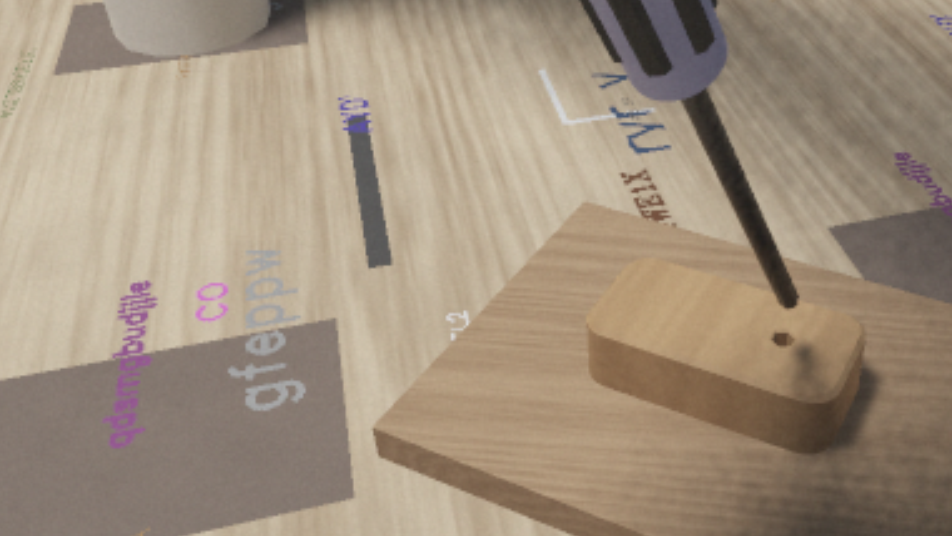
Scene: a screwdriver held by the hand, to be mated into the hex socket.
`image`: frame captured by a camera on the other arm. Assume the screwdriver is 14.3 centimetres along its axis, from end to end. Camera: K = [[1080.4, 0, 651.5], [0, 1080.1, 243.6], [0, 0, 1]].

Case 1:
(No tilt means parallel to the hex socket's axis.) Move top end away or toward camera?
away

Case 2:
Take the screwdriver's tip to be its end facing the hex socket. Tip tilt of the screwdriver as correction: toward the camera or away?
As correction, the tip should be tilted 26.9° toward the camera.

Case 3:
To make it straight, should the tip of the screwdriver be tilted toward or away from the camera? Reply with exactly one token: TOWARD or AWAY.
TOWARD

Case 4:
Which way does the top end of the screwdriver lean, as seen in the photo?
Left

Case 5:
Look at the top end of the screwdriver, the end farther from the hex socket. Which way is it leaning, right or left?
Left

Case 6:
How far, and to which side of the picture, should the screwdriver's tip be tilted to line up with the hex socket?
13.2° to the left

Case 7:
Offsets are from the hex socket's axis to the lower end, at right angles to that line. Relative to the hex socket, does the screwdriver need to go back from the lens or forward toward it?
Back from the lens, 4.4 mm.
